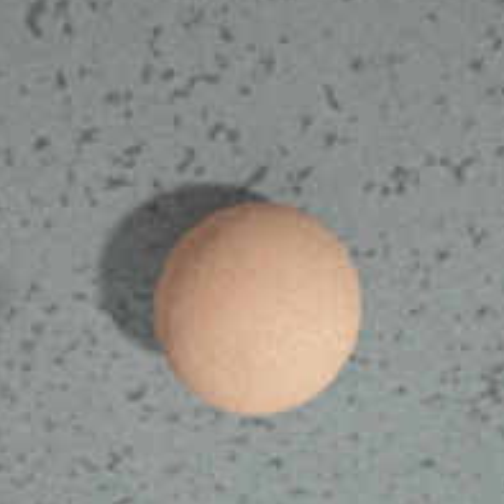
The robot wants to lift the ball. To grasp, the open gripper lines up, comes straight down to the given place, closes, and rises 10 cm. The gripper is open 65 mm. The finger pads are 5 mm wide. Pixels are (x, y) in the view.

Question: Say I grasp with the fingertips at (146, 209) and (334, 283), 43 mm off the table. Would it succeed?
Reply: No.
